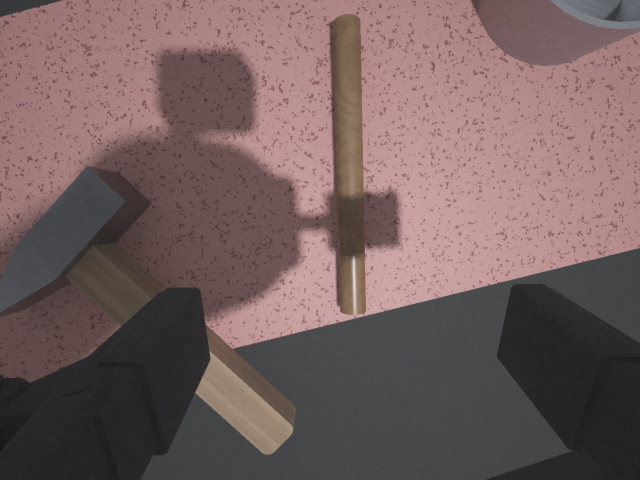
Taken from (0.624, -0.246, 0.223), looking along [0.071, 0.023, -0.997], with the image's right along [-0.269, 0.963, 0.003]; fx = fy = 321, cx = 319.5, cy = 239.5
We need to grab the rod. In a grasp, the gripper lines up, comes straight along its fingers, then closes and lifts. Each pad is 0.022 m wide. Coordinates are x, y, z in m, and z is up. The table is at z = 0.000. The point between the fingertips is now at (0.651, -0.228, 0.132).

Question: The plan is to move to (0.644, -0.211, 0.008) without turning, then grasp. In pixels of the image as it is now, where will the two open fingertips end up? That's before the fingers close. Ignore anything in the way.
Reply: (298, 260) and (425, 258)

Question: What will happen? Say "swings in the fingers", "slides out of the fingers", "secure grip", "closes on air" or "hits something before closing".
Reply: secure grip

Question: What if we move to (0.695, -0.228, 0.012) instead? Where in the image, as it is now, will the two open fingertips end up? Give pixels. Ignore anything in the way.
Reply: (252, 326) and (380, 325)

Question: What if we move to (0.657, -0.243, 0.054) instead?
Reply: (227, 279) and (389, 278)

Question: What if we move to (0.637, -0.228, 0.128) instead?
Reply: (222, 277) and (509, 274)

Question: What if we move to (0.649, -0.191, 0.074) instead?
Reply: (326, 300) and (508, 298)

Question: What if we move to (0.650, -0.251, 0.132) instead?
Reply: (129, 299) and (427, 296)

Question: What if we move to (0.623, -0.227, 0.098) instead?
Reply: (256, 229) and (477, 227)

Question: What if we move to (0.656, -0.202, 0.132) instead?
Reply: (287, 364) and (580, 361)

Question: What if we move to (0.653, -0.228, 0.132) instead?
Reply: (204, 331) and (500, 328)
